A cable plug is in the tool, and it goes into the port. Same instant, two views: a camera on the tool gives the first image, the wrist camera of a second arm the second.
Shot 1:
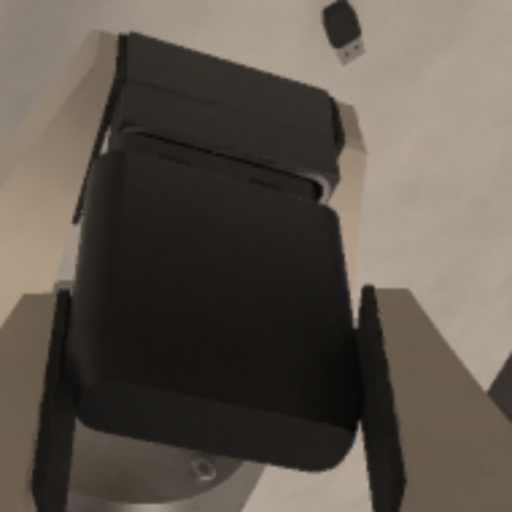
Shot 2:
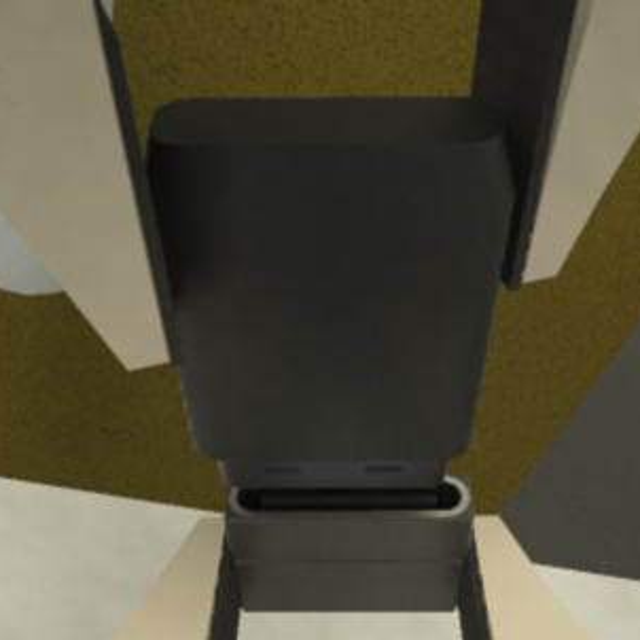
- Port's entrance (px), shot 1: (224, 170)
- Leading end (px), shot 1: (214, 168)
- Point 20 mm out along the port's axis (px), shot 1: (226, 264)
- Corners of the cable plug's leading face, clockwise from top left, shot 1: (117, 127), (317, 182), (304, 206), (108, 154)
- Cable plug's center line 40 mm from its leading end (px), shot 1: (217, 383)
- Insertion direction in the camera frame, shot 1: [-0.01, -0.73, 0.69]
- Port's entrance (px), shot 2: (348, 496)
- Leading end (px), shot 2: (333, 475)
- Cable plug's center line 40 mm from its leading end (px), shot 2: (327, 191)
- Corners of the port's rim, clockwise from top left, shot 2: (239, 482), (458, 481), (462, 511), (236, 511)
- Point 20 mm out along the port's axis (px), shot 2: (348, 383)
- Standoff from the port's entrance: 2.4 mm
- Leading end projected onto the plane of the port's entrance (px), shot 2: (333, 487)
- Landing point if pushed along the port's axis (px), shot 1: (214, 158)

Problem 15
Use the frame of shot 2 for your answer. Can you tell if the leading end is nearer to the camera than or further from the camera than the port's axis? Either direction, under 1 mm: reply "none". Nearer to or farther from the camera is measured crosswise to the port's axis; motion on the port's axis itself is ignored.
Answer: Further

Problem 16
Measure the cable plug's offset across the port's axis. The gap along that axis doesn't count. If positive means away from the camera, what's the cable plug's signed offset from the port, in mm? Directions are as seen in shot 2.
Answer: +1.7 mm

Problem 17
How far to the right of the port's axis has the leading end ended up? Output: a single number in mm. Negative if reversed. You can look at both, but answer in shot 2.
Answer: -2.1

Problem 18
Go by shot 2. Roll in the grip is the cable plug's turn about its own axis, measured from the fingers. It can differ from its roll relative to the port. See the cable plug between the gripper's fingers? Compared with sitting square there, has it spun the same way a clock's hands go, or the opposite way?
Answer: It has spun the same way as a clock's hands, by 20°.

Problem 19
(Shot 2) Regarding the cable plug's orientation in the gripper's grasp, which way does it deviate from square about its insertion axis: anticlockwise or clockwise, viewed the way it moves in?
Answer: Clockwise
